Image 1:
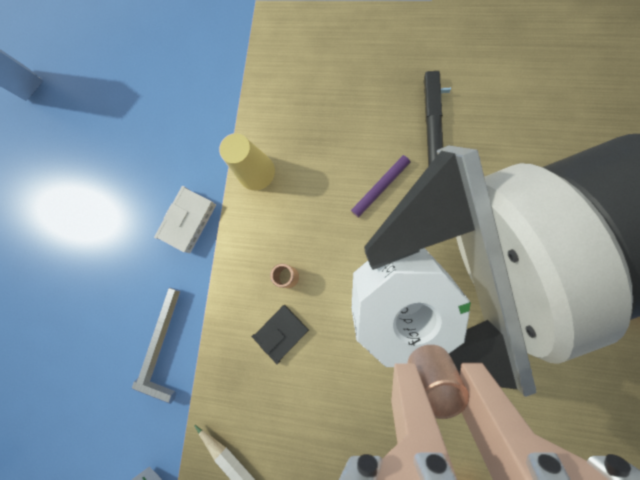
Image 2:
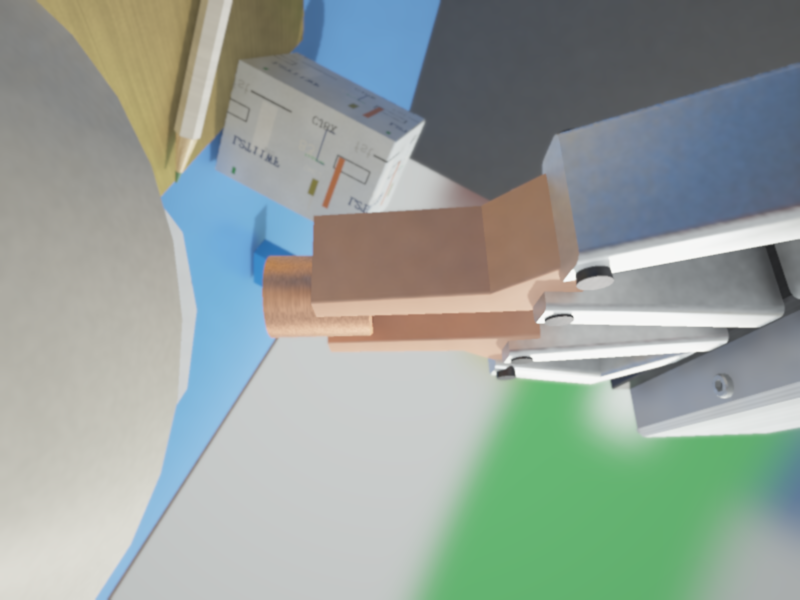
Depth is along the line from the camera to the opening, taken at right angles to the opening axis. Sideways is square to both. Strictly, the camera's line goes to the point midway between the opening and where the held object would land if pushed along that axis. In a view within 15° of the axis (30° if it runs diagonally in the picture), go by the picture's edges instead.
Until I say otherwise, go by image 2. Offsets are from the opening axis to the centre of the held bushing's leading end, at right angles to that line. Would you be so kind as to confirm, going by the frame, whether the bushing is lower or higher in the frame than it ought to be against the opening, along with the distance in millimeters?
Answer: Higher, 1 mm
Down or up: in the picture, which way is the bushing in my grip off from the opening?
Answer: up
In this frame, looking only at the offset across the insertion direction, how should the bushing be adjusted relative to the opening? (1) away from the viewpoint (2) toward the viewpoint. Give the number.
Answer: 2
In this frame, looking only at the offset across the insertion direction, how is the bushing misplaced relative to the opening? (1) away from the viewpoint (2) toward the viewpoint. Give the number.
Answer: 1
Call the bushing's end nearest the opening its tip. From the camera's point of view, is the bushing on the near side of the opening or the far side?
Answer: The far side.
